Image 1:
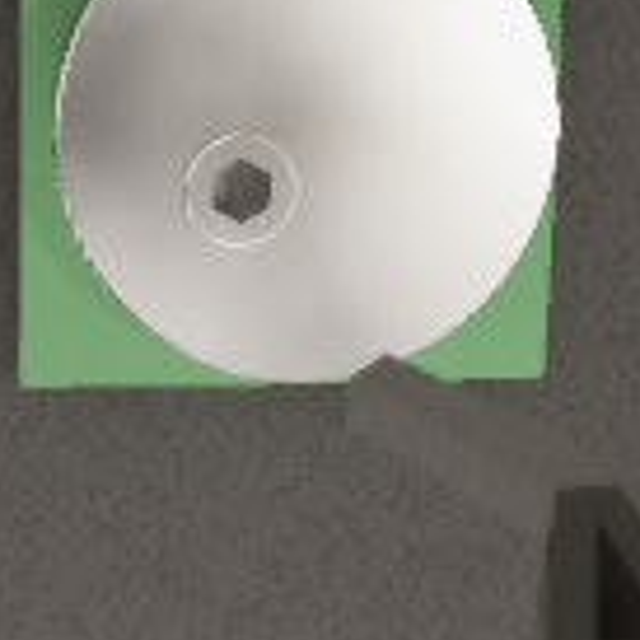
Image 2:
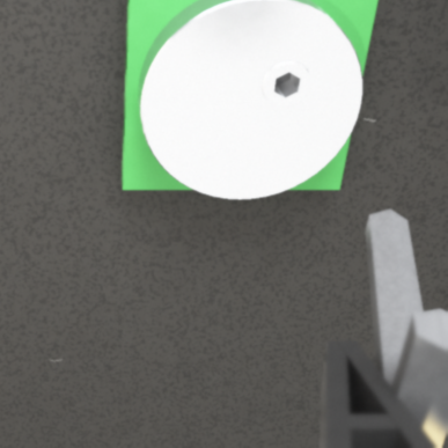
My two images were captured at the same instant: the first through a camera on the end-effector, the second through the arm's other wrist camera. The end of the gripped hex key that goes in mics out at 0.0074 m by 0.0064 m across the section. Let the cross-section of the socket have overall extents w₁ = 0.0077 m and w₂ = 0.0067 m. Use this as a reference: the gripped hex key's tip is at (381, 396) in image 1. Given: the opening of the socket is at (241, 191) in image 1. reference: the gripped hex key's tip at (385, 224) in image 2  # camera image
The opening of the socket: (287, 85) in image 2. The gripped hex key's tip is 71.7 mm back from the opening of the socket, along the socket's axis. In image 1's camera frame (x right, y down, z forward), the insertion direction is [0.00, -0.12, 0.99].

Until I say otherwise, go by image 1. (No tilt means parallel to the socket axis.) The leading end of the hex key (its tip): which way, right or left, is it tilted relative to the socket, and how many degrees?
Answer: Left, 16°
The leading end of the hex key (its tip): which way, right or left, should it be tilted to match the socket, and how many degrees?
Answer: Right, 16°
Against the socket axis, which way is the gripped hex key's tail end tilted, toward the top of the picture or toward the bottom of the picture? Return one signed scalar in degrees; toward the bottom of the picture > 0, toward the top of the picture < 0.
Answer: -1
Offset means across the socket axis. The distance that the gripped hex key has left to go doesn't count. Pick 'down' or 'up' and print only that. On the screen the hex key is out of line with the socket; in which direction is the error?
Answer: down
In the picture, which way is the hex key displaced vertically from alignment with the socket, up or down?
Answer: Down
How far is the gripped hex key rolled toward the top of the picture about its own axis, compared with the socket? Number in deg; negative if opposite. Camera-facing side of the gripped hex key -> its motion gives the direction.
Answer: 0
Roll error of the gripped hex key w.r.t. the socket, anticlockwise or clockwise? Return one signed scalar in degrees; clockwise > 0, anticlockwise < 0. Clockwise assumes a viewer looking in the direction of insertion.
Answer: 0
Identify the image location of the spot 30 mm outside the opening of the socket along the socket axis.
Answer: (285, 245)
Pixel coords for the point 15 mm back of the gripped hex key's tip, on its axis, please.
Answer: (483, 451)
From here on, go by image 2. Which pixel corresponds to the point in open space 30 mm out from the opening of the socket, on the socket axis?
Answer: (319, 135)
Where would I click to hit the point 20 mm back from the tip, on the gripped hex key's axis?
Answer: (394, 294)
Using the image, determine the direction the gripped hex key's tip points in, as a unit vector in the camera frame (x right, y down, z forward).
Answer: [0.28, -0.48, 0.83]
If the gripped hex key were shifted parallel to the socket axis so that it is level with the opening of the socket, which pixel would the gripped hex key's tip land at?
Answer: (287, 74)
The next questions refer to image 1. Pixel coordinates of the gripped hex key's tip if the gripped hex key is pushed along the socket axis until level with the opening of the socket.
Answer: (244, 217)
